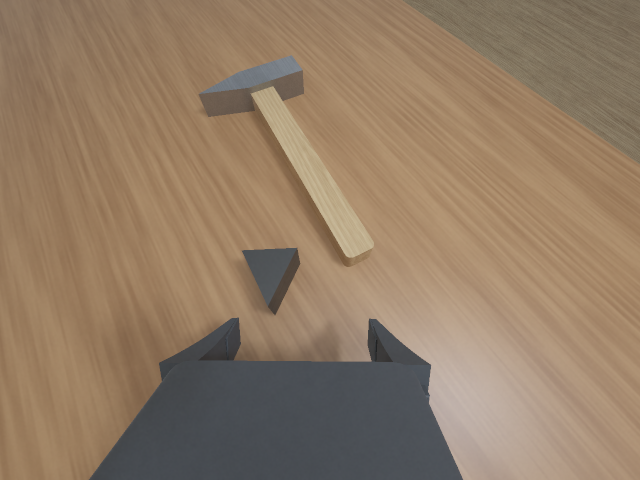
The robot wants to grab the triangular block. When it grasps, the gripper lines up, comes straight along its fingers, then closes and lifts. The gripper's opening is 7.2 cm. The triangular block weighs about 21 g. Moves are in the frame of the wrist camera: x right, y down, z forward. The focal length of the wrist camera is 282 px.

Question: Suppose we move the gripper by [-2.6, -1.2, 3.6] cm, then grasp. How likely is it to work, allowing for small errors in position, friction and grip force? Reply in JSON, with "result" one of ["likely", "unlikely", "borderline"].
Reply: {"result": "likely"}

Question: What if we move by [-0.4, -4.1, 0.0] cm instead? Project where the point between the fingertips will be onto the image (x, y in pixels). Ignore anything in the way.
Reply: [296, 259]

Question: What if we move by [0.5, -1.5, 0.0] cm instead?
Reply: [313, 304]
